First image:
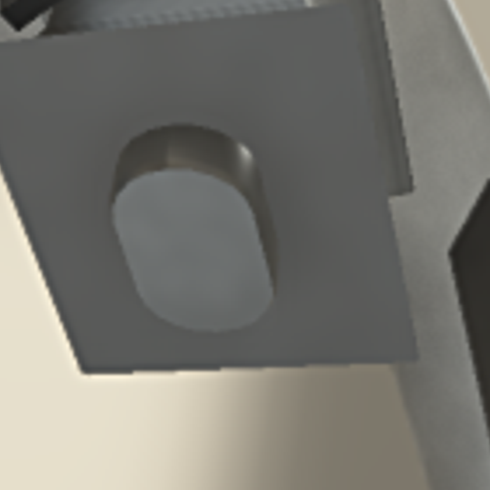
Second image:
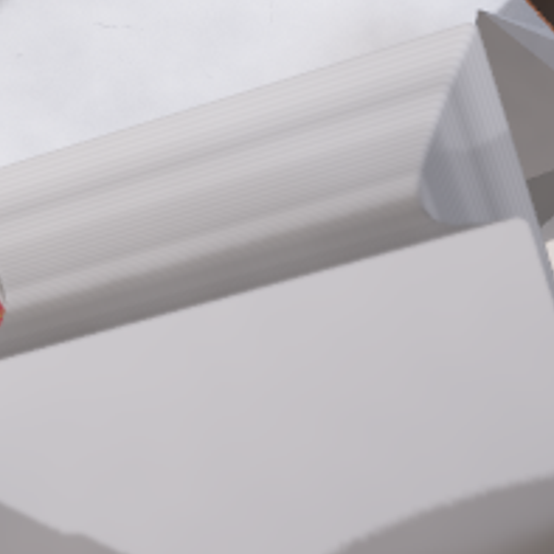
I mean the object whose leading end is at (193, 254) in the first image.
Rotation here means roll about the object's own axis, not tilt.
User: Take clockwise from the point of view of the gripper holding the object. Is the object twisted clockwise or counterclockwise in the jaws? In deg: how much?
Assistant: 23.4 degrees counterclockwise
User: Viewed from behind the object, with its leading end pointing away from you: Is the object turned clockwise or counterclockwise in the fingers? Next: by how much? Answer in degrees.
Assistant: 23.4 degrees counterclockwise
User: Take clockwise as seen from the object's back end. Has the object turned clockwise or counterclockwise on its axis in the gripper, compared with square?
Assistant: Counterclockwise
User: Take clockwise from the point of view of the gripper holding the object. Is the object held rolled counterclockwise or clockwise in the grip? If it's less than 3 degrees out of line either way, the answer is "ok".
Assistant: Counterclockwise
